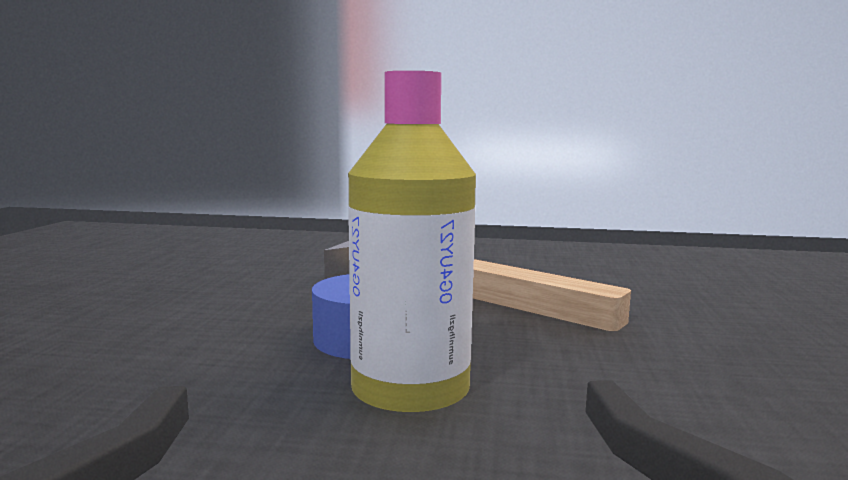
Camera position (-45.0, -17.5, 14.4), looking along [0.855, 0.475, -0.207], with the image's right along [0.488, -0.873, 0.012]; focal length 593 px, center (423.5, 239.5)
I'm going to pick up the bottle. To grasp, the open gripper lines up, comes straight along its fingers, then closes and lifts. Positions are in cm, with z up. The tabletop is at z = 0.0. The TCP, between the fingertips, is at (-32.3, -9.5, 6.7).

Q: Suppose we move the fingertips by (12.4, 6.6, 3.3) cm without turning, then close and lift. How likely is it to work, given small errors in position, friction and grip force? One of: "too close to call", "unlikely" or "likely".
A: too close to call

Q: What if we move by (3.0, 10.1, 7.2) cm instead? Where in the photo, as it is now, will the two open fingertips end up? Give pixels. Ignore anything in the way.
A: (52, 124) and (350, 127)

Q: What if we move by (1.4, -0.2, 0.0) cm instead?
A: (233, 384) and (605, 380)
